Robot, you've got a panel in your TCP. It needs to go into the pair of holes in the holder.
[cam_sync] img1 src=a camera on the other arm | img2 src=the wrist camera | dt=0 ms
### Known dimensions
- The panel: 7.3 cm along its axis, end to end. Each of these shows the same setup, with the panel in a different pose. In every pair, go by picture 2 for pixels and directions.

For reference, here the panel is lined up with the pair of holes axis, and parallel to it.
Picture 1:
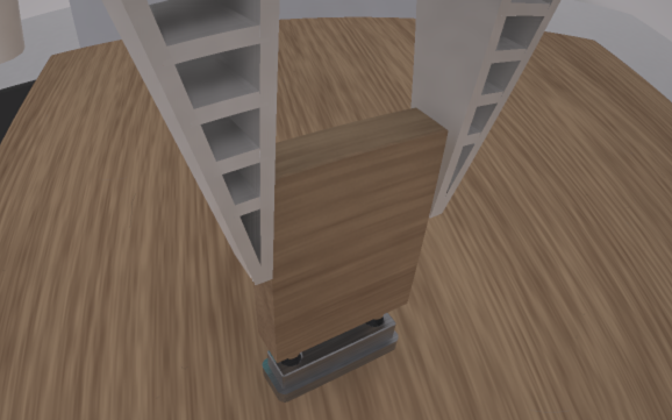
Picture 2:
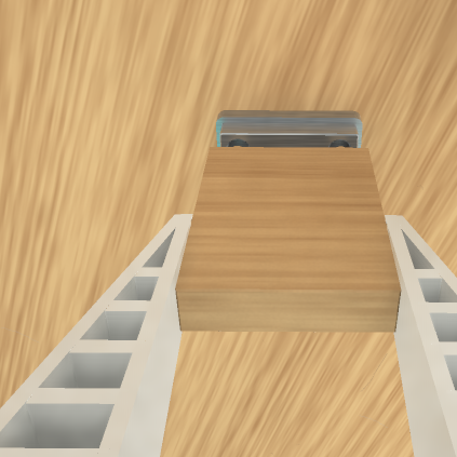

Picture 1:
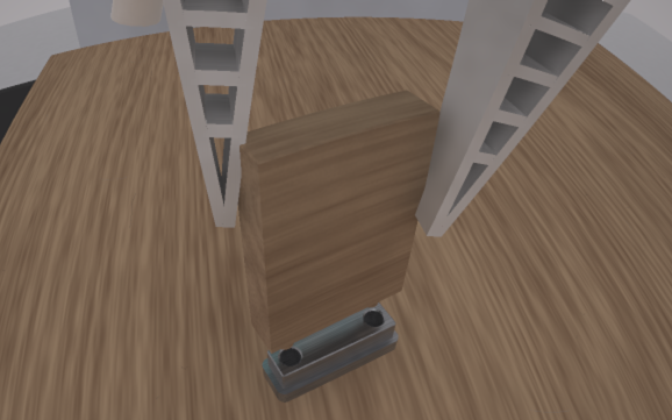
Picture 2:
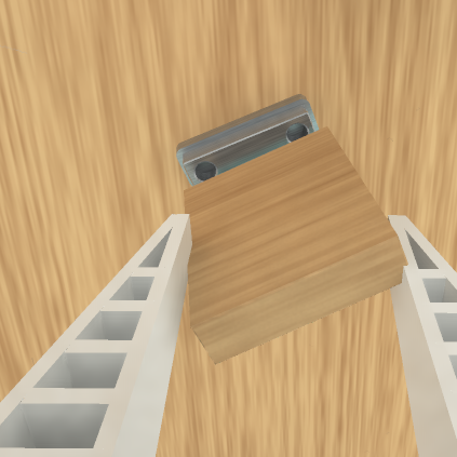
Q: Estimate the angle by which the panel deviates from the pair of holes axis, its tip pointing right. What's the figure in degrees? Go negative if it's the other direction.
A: 0
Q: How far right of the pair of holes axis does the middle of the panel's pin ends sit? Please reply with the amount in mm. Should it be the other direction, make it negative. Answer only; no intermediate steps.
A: 1.4
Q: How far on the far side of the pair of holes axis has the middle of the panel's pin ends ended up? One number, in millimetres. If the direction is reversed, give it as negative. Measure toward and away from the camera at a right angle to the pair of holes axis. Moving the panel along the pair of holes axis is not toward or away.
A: 1.9
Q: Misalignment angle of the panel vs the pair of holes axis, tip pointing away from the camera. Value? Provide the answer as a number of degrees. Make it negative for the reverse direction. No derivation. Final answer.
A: 0
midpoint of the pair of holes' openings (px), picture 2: [251, 153]
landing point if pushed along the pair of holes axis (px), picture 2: [257, 156]

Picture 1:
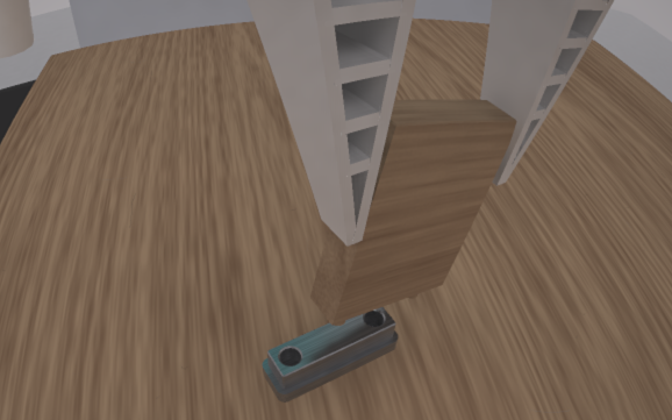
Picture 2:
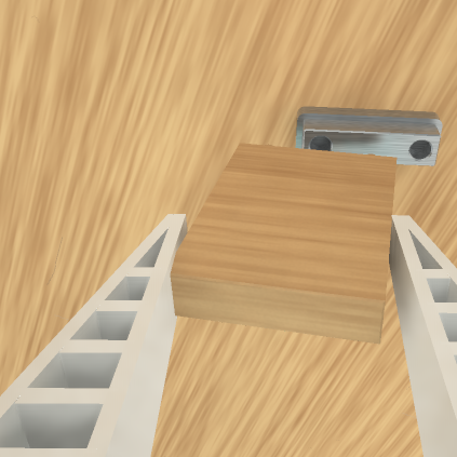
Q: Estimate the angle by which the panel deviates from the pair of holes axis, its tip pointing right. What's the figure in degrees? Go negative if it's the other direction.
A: 10
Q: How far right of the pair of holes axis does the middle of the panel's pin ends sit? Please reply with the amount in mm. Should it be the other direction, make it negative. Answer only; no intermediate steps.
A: -16.6
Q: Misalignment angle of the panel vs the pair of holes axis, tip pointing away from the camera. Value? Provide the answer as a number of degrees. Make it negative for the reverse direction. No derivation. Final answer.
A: 3
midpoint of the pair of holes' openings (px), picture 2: [370, 148]
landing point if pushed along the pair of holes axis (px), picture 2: [319, 149]
